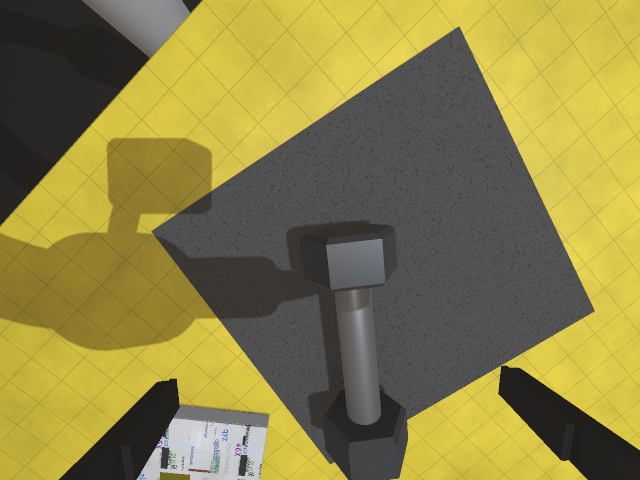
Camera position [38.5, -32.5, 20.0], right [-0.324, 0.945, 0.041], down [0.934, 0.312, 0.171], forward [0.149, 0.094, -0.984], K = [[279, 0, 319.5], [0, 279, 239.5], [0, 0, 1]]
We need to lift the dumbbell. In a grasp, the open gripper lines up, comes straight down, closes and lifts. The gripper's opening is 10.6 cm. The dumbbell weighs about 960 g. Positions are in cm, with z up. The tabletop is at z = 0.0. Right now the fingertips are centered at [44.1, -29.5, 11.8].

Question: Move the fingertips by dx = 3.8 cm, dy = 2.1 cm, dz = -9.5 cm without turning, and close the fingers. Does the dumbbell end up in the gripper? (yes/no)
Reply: yes
